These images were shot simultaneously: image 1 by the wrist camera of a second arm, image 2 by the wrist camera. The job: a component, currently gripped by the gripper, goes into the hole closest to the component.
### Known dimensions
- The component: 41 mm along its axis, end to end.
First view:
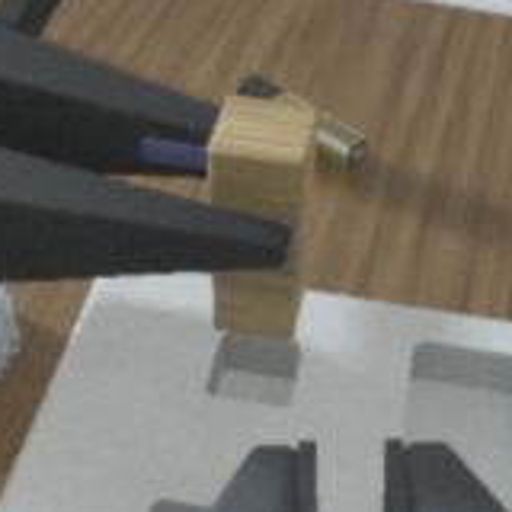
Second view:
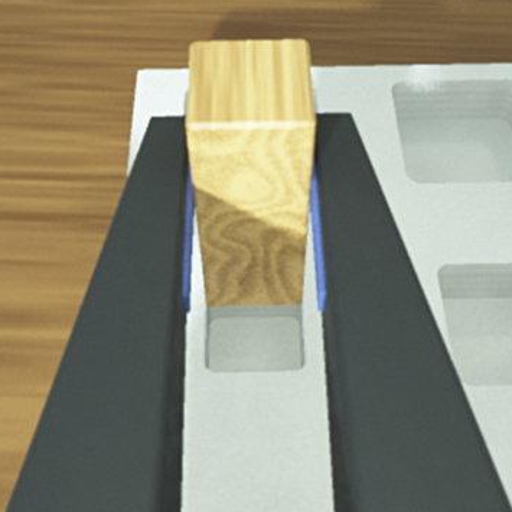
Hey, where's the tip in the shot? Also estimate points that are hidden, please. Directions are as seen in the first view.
[260, 308]
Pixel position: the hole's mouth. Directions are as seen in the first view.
[255, 367]
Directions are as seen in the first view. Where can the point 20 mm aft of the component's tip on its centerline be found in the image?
[262, 229]
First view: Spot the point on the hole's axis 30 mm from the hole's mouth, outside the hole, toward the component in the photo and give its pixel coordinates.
[257, 260]
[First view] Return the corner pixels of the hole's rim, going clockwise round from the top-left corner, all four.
[222, 330], [304, 343], [289, 407], [203, 393]
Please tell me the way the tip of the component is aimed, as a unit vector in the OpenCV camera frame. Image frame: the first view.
[-0.07, 0.65, 0.76]
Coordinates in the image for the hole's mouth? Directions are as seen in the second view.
[254, 324]
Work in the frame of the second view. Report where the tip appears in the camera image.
[253, 266]
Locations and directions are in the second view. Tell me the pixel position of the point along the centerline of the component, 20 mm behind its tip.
[251, 188]
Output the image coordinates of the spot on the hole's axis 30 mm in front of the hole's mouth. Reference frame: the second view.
[252, 224]
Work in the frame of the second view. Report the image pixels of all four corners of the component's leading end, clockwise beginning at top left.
[210, 230], [295, 229], [299, 303], [208, 305]
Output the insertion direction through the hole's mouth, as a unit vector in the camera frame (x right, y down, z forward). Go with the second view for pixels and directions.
[0.02, 0.63, 0.77]
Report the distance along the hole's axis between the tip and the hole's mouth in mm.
17.7 mm
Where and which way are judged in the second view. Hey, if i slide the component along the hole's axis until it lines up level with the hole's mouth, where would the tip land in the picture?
[254, 321]
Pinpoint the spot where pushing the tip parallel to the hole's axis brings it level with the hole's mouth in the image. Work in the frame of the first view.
[259, 368]
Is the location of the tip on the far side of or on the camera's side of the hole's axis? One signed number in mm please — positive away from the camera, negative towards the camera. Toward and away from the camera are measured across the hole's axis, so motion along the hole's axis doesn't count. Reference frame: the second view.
0.8
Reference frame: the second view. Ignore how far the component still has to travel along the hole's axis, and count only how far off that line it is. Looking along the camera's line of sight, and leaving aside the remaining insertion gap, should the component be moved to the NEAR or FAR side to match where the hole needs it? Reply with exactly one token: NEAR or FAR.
NEAR
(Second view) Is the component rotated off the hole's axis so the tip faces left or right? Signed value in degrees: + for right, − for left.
0
